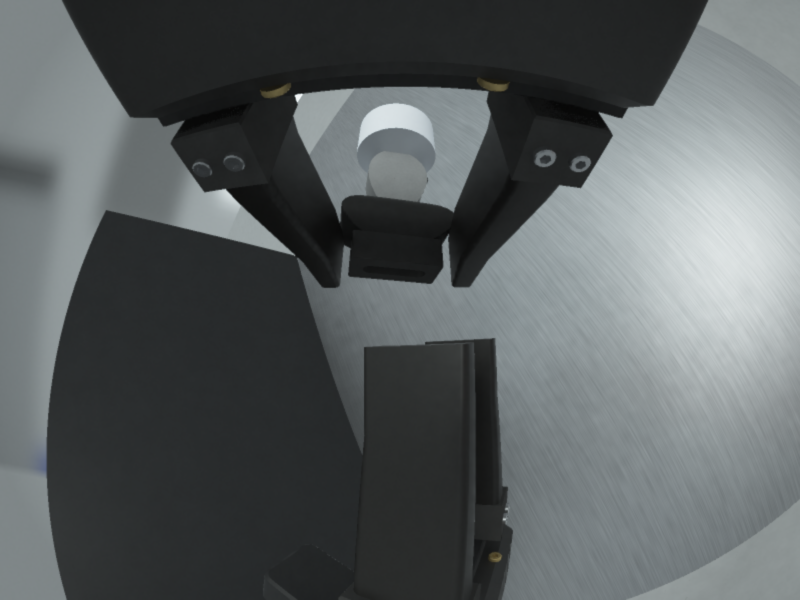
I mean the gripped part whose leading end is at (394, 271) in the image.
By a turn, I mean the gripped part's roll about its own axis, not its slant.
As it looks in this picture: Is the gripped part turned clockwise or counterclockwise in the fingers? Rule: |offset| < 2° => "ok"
clockwise

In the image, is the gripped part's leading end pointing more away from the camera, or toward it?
toward

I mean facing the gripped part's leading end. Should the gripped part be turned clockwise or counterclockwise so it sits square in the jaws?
counterclockwise
